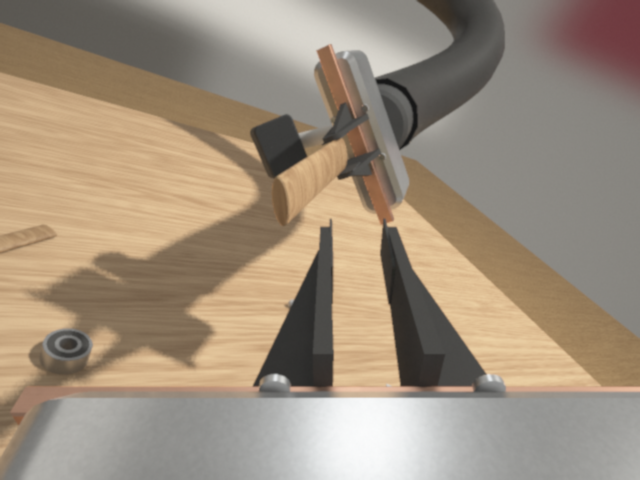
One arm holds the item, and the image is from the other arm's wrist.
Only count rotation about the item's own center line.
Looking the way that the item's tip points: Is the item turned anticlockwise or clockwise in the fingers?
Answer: Anticlockwise
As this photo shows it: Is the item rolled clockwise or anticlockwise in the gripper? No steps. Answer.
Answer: Clockwise
